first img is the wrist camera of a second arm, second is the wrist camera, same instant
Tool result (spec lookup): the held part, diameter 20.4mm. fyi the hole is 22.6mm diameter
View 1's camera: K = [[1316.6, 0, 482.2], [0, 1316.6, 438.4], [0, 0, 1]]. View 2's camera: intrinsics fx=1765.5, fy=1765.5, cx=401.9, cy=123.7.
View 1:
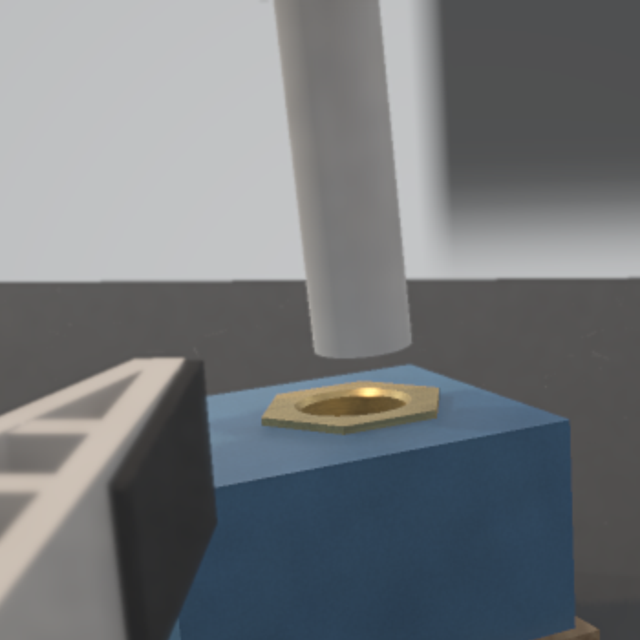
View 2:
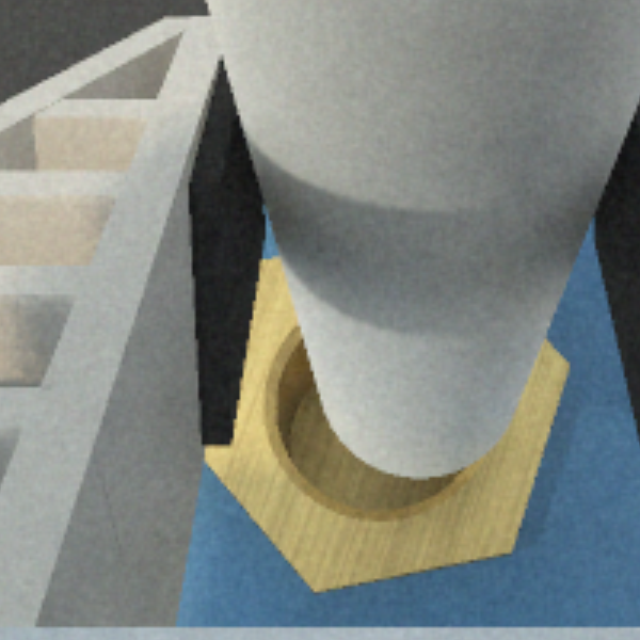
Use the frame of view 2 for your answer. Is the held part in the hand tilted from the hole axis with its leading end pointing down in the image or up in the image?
up
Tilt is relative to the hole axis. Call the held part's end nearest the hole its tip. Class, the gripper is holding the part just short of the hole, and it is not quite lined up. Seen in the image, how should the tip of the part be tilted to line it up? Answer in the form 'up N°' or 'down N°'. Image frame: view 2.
down 3°
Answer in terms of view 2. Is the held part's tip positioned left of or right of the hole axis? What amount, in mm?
4.1 mm right
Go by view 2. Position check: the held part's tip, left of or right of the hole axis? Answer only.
right
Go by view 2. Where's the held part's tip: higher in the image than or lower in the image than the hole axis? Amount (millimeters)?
0.2 mm higher
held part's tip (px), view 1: [363, 346]
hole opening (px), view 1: [353, 401]
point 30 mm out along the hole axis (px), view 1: [343, 261]
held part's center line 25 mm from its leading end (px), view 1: [350, 226]
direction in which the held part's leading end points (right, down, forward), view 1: [0.08, 0.95, 0.29]
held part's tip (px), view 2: [419, 375]
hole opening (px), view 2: [380, 402]
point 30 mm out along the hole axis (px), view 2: [376, 335]
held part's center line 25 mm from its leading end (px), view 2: [422, 326]
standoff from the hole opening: 12.5 mm
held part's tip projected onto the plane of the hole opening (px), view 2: [418, 400]
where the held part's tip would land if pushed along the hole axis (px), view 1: [367, 404]
